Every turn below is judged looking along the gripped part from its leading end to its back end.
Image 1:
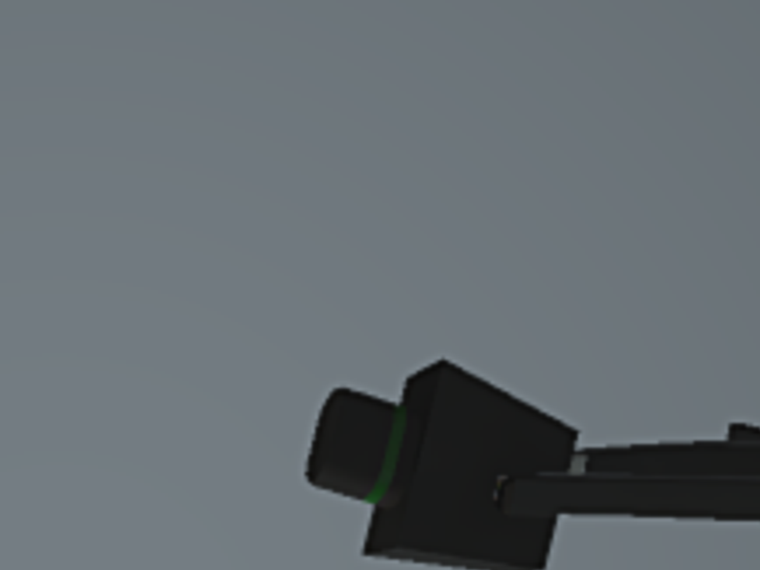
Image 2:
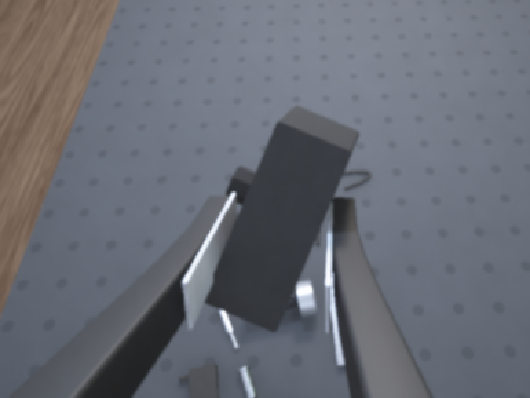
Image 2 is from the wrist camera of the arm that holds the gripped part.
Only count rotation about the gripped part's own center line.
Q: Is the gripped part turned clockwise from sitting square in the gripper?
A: No
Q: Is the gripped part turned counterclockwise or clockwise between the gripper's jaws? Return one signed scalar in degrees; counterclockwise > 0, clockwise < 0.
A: 22
